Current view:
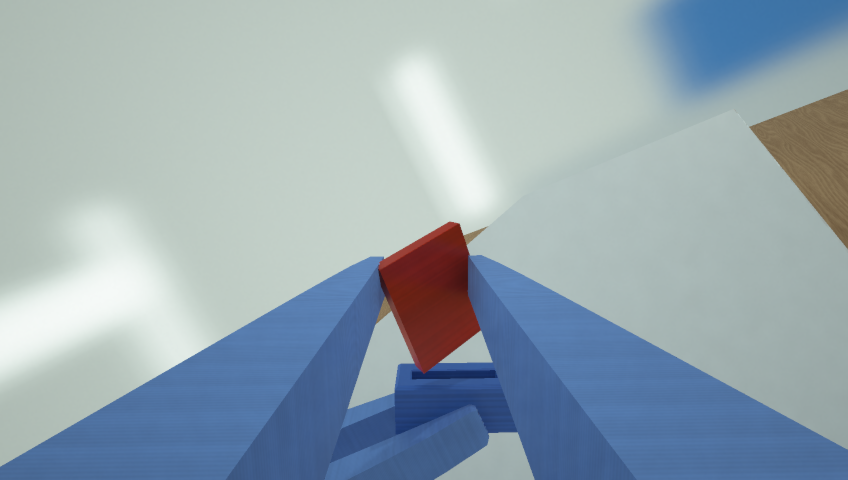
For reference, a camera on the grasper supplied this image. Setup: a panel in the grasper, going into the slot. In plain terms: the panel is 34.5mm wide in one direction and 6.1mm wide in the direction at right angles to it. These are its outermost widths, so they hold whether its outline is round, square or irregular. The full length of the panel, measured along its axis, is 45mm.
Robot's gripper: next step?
Swing the panel's tail end 17° right and 15° to the far side, pivoting on its leading end. Twist it 31° clockwise, as seen from its tail end. Shift the panel 0.49 cm to the far side. Then slide it straight in.
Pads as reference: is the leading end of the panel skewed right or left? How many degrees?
18° right
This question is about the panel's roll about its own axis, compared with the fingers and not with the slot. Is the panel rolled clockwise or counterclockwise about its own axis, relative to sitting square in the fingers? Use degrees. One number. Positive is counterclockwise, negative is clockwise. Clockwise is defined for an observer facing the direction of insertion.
33
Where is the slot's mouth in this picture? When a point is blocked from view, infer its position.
[454, 373]
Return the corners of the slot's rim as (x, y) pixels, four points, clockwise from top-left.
[411, 370], [495, 369], [498, 377], [411, 378]
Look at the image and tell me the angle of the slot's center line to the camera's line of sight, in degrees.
61
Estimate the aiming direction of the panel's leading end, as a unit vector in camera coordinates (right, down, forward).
[0.32, 0.88, 0.36]
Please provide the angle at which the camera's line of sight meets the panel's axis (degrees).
52
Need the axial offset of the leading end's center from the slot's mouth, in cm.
1.53
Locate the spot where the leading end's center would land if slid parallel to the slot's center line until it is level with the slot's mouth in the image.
[455, 380]
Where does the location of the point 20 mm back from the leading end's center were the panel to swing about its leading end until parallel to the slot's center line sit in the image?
[454, 294]
